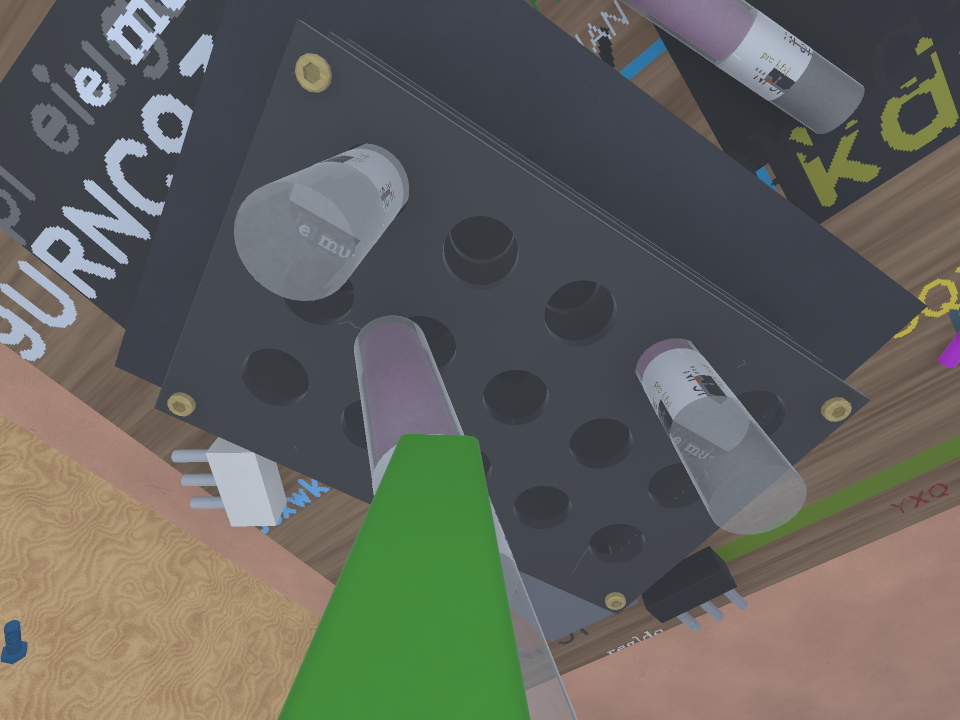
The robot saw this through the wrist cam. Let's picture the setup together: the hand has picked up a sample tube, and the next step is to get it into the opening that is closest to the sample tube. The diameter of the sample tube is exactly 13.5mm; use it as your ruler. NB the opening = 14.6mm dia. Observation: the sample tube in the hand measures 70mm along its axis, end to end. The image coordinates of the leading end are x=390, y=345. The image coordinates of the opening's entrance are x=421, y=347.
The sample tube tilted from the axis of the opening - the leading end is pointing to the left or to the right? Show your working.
Leading end at x=390, y=345
20 mm back along its center line: x=406, y=407
If it were straight, that would be at x=367, y=403
The difference has a component of 38.6 px to the right
At about 6.49 px/mm, that's 38.6 / 6.49 = 5.9 mm
Its rear end leans asin(5.9 / 20) = 17° that way, so its leading end points to the left
Answer: Left
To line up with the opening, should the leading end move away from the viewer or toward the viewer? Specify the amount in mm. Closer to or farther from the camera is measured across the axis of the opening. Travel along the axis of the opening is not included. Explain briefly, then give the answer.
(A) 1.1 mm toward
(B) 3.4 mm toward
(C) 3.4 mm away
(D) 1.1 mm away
Leading end at x=390, y=345, opening at x=421, y=347
Gap along the axis ≈ 9.3 mm
Pushed straight in, it lands at x=398, y=324
Its miss has a component of 14.4 px toward the viewer
Scale that way ≈ 4.25 px/mm
Offset = 14.4 / 4.25 = 3.4 mm
Answer: C
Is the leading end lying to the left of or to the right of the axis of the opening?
Left
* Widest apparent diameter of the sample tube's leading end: 65 px
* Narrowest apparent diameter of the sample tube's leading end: 55 px
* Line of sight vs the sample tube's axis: 30°
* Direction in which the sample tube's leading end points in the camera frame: [-0.27, -0.49, 0.83]
